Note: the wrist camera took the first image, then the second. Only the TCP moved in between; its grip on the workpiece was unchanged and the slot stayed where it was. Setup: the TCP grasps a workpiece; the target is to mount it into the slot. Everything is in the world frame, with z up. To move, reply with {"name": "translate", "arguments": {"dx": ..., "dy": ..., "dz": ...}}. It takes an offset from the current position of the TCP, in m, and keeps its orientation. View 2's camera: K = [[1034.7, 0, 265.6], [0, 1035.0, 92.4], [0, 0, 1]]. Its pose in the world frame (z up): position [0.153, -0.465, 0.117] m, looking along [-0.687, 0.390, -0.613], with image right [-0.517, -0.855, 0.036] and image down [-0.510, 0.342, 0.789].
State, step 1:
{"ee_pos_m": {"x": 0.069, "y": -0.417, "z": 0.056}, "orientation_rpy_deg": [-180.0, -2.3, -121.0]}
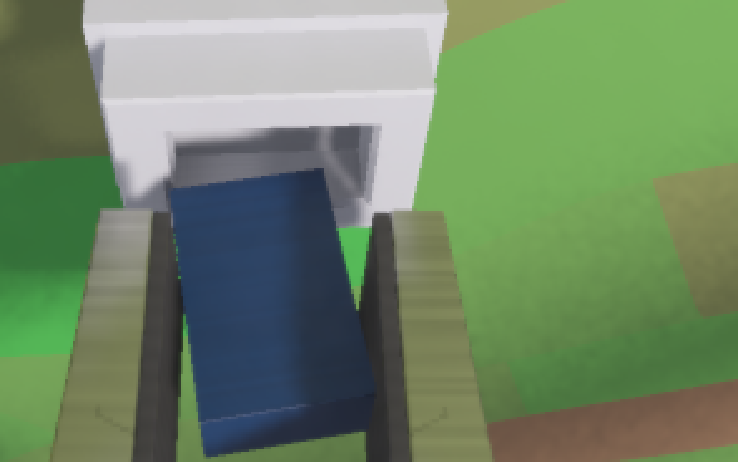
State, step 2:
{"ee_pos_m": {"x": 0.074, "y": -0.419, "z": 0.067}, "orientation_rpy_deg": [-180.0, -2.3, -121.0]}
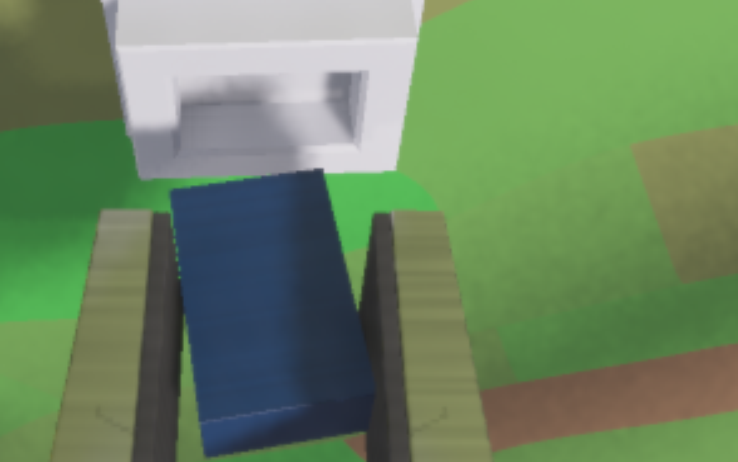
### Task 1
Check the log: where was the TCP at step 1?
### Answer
{"x": 0.069, "y": -0.417, "z": 0.056}
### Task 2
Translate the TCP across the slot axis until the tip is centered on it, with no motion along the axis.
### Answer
{"name": "translate", "arguments": {"dx": -0.002, "dy": -0.002, "dz": 0.000}}
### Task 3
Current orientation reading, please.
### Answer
[-180.0, -2.3, -121.0]
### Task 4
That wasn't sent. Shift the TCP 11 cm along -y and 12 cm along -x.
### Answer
{"name": "translate", "arguments": {"dx": -0.120, "dy": -0.110, "dz": 0.000}}
